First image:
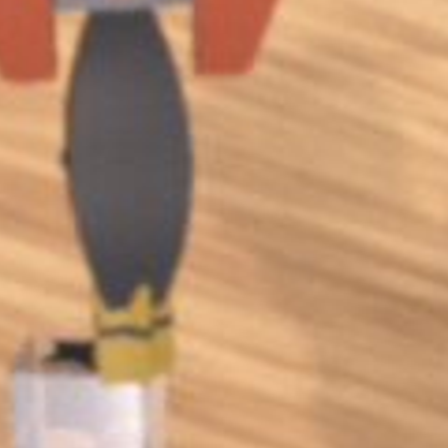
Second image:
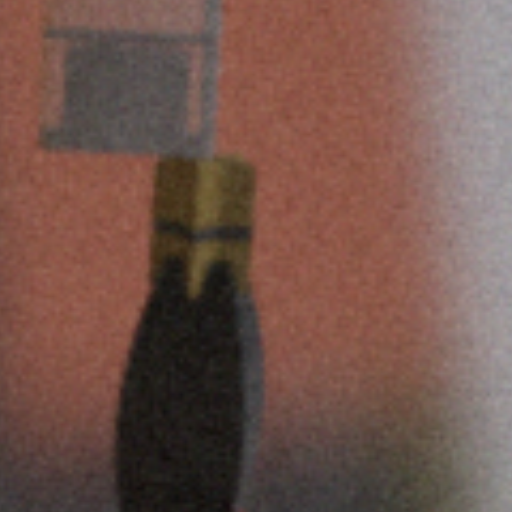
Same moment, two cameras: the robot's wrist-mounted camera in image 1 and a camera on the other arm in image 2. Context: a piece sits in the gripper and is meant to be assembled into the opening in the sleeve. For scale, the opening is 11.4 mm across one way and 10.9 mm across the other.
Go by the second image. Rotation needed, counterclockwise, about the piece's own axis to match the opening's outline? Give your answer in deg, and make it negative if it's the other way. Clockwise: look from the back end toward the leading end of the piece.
-16

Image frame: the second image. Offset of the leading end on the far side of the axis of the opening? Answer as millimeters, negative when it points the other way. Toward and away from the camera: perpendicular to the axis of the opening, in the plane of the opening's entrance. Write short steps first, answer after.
The second image: leading end at (208, 156), opening at (122, 140)
The first image: leading end at (132, 375), opening at (87, 351)
Let g be the gap along the axis, d the offset away from the second image's camera, and s the offset to the right in the second image
s ≈ 7.8 mm
In the second image it looks 1.0 mm out along the axis: 0.99 g - 0.14 d = 1.0
In the first image it looks 4.9 mm across the axis (right is positive): -0.99 d - 0.12 s = 4.9
Solving: g = 0.2 mm, d = -5.9 mm
Final answer: -5.9
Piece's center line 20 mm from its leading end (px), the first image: (127, 202)
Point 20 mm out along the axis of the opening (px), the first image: (80, 187)
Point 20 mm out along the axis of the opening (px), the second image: (112, 347)
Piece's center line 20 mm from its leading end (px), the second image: (195, 371)
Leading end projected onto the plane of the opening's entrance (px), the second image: (208, 154)
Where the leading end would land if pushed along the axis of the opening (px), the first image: (132, 376)

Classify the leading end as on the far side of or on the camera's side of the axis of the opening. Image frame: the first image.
Camera's side

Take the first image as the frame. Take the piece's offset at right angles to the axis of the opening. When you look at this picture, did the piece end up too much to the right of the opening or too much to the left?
right

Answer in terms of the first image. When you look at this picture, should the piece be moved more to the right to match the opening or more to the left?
left
